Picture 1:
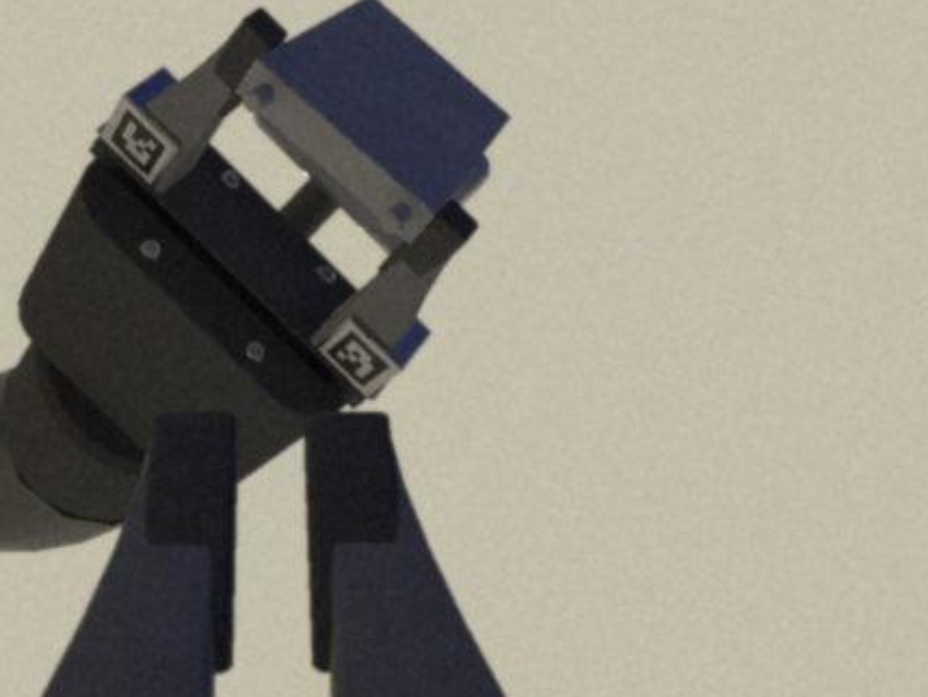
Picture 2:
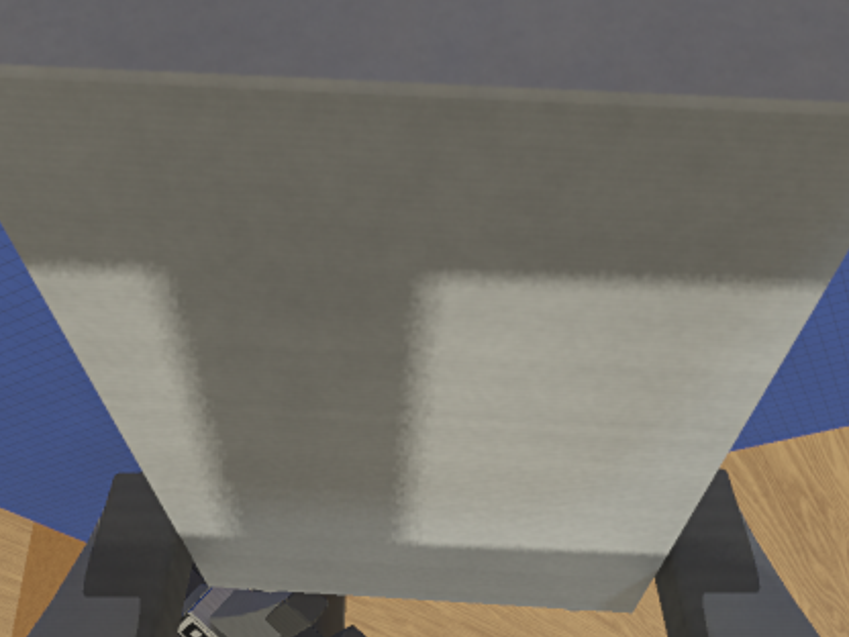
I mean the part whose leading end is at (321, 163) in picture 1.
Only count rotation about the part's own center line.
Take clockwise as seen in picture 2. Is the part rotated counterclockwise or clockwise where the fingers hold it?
Clockwise

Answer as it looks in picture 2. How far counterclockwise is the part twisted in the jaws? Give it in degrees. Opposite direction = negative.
-4

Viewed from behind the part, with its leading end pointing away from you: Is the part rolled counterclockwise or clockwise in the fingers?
Clockwise
